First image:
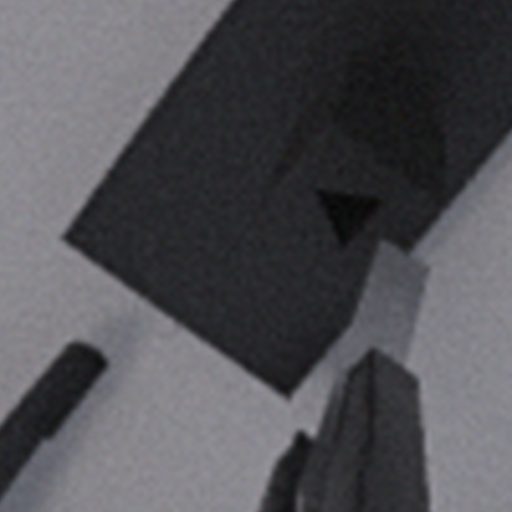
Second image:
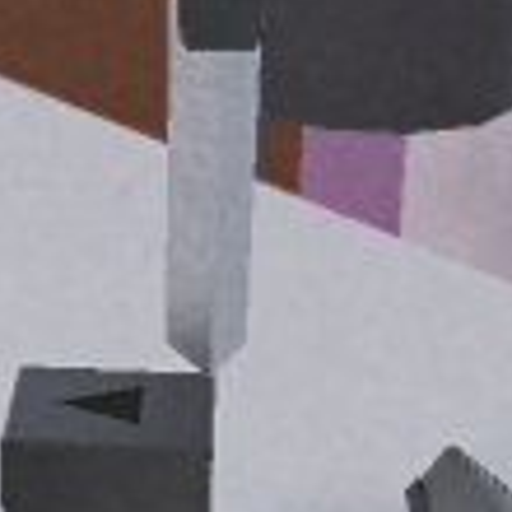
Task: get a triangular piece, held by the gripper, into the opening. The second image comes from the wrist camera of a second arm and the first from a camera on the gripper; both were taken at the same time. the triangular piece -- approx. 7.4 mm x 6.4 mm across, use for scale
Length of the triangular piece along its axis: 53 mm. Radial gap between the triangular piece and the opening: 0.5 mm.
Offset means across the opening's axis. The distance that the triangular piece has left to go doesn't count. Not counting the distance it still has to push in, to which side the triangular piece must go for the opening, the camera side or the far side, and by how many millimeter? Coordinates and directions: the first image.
To the camera side, 4.0 mm.
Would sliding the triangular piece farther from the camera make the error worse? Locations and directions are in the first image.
Yes
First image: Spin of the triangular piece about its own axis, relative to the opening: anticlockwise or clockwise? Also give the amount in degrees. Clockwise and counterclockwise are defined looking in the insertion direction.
24 degrees clockwise
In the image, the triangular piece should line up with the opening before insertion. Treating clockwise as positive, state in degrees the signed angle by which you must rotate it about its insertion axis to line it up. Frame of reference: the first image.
-24°
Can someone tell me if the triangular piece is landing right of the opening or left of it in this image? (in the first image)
It's landing right of it.
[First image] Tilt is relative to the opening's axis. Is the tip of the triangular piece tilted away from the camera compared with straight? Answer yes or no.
no
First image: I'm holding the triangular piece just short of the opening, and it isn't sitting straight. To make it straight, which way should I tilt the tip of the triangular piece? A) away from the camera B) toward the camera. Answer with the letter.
A
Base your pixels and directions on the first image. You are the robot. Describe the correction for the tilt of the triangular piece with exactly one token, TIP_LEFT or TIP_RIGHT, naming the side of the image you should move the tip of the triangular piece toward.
TIP_LEFT
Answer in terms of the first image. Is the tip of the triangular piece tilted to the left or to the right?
The tip is tilted to the right.
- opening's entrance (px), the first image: [347, 213]
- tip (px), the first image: [397, 264]
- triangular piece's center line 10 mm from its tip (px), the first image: [385, 303]
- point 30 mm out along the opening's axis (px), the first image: [328, 298]
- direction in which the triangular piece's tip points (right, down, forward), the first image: [0.10, -0.50, 0.86]
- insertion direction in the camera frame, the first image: [-0.01, -0.38, 0.93]
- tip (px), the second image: [207, 356]
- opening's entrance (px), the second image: [112, 403]
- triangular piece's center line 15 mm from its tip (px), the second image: [212, 206]
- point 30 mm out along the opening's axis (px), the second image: [115, 72]
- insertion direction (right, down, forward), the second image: [-0.06, 0.86, 0.51]
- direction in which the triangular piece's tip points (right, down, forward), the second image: [-0.07, 0.75, 0.66]
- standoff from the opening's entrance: 5.0 mm
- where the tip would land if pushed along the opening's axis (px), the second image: [205, 407]
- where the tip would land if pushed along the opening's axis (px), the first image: [398, 251]
